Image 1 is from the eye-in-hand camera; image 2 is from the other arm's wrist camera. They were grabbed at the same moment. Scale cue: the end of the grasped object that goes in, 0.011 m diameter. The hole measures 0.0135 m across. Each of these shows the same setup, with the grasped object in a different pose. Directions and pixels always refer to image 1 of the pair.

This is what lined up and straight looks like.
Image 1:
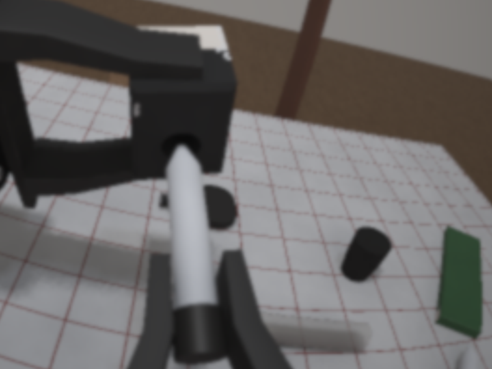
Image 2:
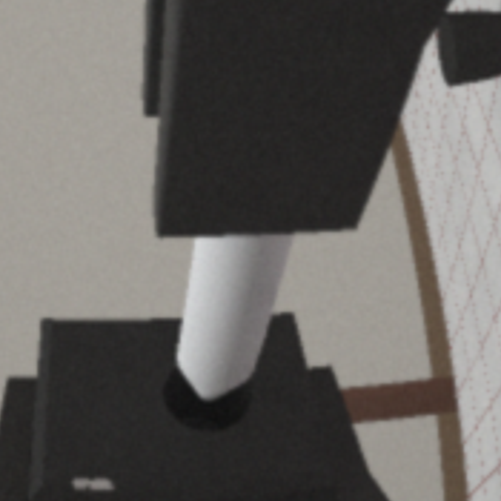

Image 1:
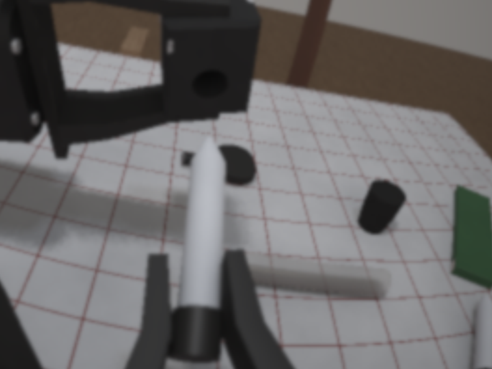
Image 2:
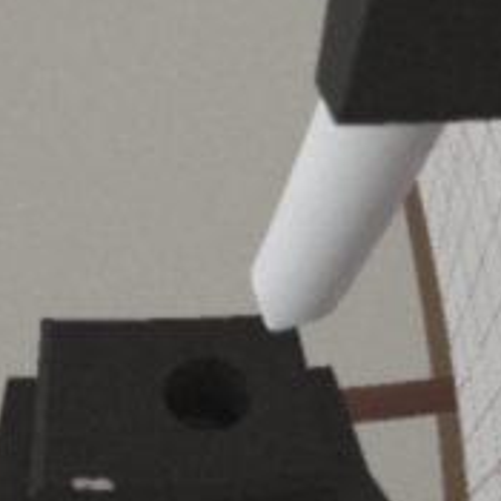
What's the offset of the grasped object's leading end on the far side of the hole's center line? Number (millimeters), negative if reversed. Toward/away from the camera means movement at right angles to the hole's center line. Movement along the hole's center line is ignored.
5
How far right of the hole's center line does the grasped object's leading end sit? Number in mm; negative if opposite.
-4
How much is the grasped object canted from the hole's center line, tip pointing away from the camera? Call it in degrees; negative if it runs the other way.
-1.3
